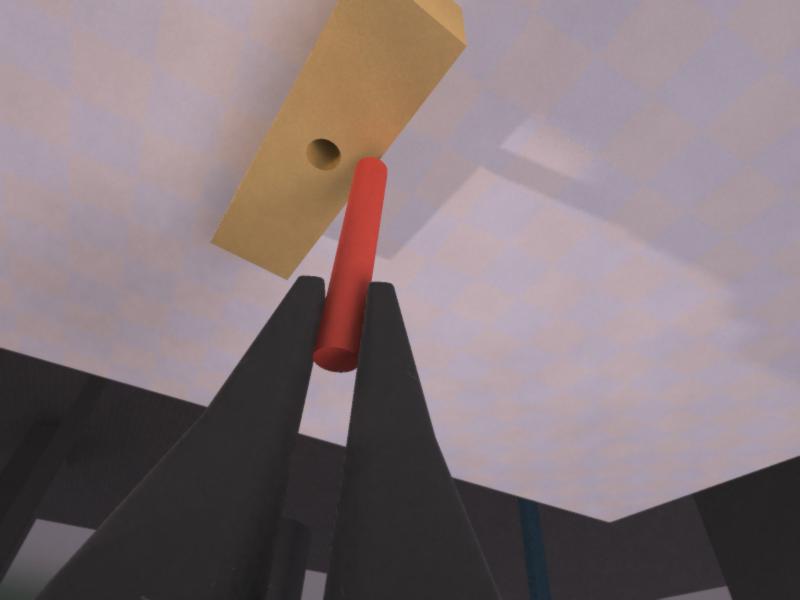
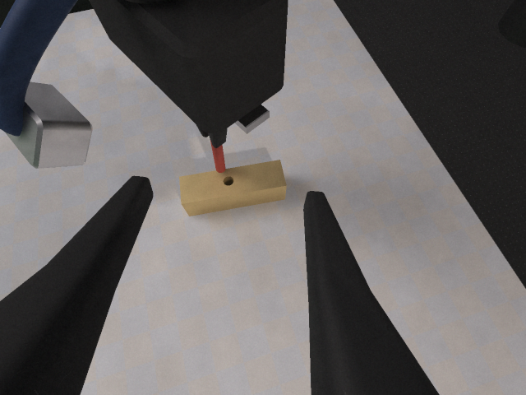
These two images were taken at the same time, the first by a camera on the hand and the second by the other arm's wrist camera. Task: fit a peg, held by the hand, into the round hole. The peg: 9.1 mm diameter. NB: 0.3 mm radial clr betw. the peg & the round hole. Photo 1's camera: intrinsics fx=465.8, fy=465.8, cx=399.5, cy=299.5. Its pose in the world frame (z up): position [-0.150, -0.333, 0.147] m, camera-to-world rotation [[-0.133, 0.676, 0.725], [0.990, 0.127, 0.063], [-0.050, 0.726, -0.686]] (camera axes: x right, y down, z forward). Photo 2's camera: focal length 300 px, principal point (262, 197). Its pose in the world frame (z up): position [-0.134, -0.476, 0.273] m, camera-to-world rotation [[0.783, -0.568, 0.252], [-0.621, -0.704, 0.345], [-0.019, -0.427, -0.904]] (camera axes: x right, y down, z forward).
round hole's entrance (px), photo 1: (323, 154)
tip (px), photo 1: (371, 171)
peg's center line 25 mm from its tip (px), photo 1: (360, 231)
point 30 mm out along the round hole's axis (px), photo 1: (302, 220)
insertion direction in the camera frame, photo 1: [0.05, -0.73, 0.69]
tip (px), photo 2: (220, 168)
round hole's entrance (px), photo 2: (228, 180)
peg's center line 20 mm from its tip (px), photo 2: (218, 156)
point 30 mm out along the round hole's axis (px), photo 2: (224, 163)
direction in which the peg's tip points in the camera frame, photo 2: [-0.04, 0.45, 0.89]
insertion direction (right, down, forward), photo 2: [0.02, 0.43, 0.90]
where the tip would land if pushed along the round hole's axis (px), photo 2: (221, 170)
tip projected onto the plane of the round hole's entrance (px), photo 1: (372, 166)
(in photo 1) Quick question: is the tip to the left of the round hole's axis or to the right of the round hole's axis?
right
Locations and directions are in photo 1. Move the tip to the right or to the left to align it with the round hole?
left
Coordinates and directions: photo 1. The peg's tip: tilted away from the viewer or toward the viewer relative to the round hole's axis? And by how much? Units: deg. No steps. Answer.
toward, 3 degrees
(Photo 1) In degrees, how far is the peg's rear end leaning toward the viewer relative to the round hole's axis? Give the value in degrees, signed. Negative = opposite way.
-3
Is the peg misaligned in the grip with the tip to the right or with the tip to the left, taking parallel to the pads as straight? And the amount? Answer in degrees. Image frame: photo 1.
right, 1 degree
